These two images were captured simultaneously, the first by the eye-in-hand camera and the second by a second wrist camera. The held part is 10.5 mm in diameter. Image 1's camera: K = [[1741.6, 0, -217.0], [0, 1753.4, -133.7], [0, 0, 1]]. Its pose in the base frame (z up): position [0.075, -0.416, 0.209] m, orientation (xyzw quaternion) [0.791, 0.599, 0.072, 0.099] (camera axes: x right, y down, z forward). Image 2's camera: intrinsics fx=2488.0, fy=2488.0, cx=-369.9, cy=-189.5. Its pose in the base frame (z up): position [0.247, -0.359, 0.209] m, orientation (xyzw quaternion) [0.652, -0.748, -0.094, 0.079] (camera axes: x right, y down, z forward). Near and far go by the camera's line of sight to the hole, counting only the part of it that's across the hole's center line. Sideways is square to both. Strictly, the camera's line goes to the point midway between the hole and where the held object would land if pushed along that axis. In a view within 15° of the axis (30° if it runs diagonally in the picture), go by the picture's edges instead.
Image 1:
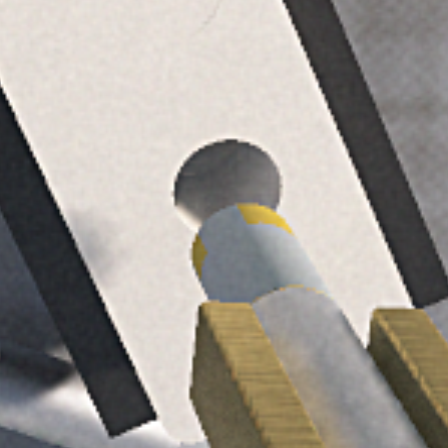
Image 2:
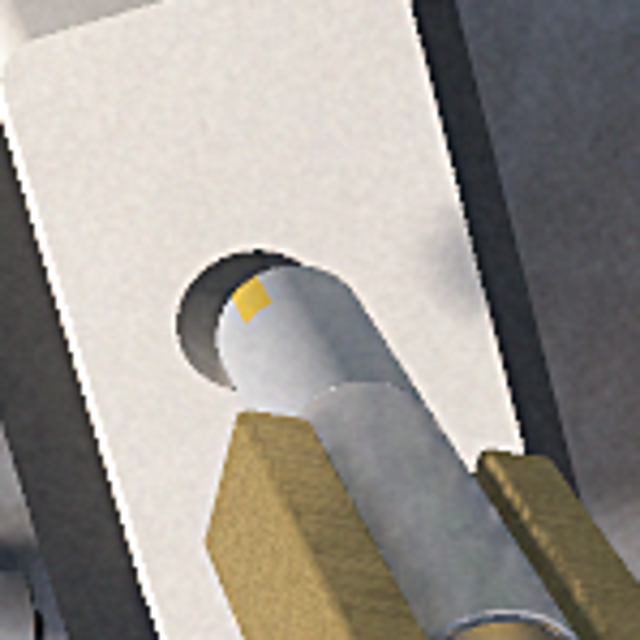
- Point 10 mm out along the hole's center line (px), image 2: [287, 384]
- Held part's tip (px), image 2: [290, 331]
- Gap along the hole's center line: 0.8 cm
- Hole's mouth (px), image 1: [227, 190]
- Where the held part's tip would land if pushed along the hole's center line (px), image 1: [223, 216]
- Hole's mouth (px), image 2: [253, 321]

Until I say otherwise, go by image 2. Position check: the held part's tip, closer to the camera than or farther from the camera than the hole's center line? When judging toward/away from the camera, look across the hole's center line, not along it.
Closer
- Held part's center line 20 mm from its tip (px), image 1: [298, 352]
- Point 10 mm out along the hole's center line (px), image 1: [252, 233]
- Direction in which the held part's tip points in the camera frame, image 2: [0.00, -0.24, 0.97]
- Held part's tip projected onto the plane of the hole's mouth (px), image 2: [263, 284]
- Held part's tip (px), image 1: [242, 250]
